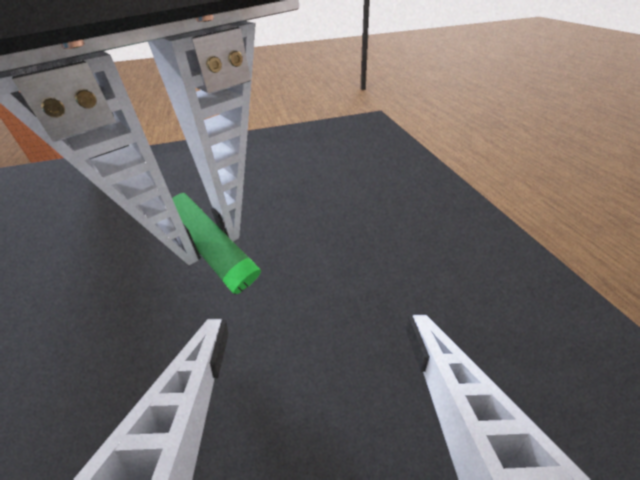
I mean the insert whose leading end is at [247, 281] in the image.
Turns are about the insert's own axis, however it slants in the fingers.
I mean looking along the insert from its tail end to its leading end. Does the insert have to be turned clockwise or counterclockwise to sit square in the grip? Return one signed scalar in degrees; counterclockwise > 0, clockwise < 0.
16
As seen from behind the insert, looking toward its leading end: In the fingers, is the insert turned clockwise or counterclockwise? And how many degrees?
clockwise, 16°
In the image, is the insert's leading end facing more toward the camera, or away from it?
toward
